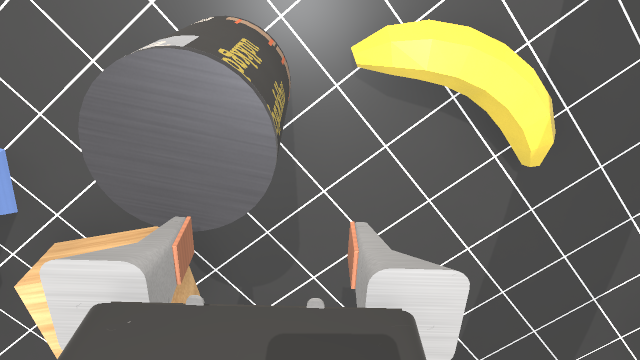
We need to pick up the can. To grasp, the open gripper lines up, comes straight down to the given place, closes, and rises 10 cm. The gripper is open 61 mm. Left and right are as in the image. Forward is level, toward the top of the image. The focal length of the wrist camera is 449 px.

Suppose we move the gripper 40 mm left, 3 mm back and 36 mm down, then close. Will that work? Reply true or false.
false

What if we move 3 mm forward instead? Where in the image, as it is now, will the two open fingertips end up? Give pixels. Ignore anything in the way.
(192, 228) and (348, 233)
